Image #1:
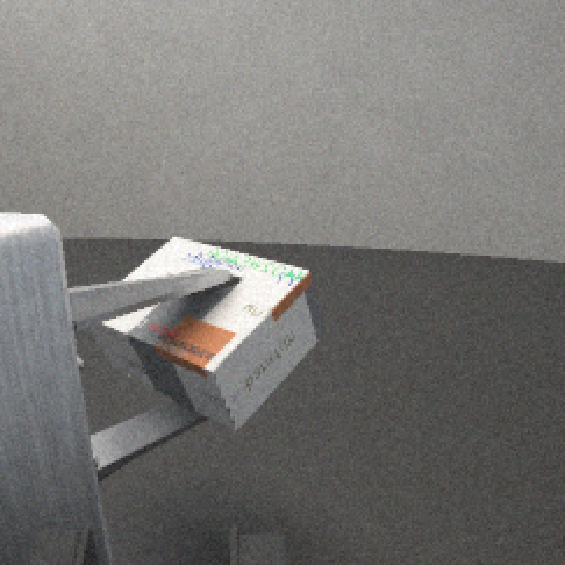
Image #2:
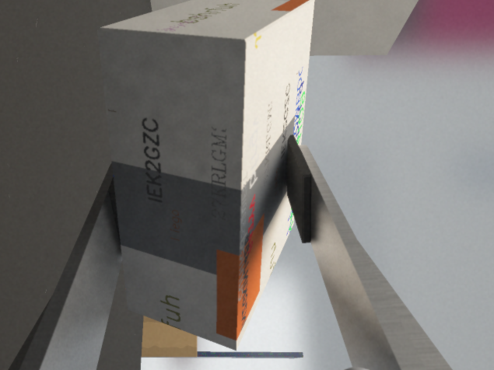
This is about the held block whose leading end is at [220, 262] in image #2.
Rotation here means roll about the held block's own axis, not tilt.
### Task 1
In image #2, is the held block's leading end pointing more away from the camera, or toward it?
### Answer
Away
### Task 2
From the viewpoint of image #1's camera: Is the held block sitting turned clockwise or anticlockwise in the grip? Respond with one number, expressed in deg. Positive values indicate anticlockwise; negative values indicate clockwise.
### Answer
24
